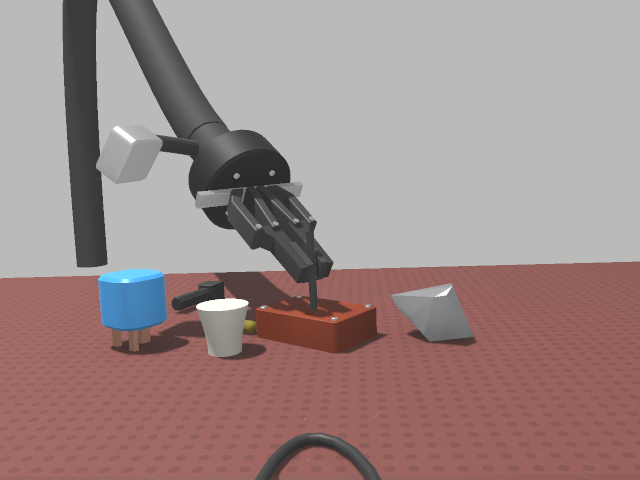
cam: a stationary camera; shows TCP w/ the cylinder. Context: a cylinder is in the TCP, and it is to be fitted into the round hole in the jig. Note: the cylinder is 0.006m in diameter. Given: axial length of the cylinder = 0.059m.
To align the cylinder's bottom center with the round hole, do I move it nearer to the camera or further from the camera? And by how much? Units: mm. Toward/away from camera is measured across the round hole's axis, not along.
Hard to tell from this view: somewhere between 2.0 mm nearer and 11.0 mm further. A closer look or another angle would help.
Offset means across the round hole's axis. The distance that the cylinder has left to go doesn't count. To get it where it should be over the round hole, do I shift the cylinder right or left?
left
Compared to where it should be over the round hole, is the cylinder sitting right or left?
right
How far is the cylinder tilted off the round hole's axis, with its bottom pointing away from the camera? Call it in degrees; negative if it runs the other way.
-6
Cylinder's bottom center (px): (314, 310)
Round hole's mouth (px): (308, 313)
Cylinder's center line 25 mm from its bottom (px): (312, 277)
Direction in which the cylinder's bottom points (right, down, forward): [0.06, 1.00, 0.00]
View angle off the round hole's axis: 76 degrees
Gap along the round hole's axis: 2.6 mm
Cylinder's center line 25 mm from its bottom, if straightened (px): (312, 277)
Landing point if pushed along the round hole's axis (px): (314, 313)
